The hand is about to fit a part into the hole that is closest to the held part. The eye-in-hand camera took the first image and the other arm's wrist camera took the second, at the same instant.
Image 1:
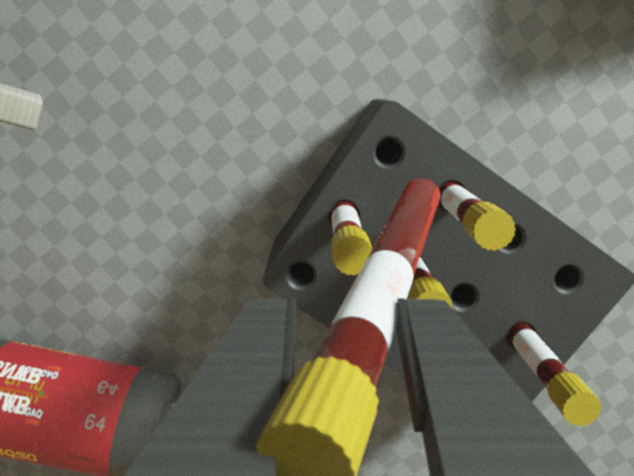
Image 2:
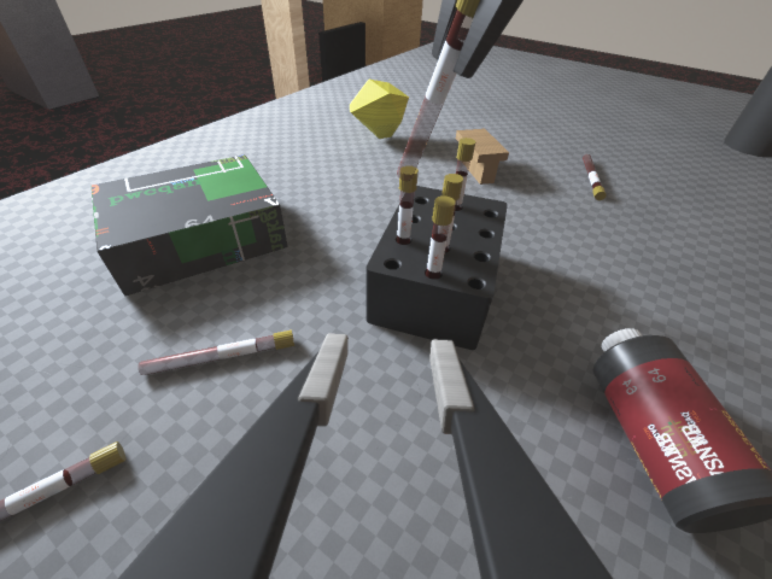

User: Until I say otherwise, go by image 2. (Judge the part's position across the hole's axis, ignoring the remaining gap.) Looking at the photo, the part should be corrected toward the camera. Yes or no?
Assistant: Yes

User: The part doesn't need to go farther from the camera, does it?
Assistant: No, it doesn't.

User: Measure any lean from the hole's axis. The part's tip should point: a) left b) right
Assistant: b

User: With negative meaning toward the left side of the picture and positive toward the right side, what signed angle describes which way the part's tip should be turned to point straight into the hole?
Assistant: +14°

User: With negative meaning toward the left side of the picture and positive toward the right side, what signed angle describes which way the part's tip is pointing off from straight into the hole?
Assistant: -14°

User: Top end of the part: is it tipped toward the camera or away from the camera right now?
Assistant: toward

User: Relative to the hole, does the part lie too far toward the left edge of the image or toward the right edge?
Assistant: It lies too far toward the right edge.

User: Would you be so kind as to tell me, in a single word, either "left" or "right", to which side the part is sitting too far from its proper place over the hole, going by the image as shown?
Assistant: right
